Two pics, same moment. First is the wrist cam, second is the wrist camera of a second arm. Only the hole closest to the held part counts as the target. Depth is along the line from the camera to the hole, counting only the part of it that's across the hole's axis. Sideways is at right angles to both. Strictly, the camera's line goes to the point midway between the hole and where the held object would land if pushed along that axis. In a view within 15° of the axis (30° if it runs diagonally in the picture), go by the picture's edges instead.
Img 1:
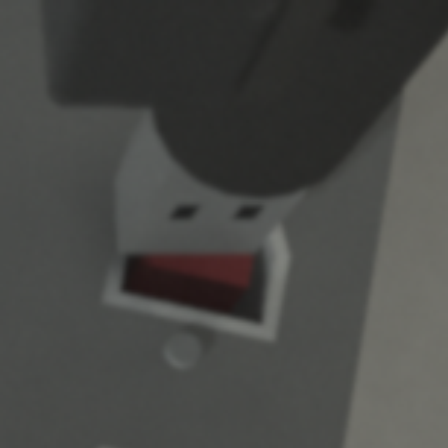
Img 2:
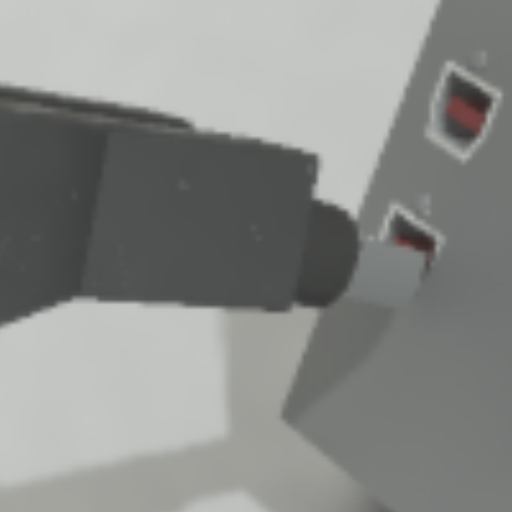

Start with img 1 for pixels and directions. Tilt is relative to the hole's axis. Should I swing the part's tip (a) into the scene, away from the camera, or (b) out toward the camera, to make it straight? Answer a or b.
b
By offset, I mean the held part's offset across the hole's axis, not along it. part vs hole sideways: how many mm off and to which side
3 mm, left
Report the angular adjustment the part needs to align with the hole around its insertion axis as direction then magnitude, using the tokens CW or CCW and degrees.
CW 14
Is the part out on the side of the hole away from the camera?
Yes
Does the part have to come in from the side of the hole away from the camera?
Yes
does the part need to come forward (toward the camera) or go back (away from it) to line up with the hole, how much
forward, 1 mm
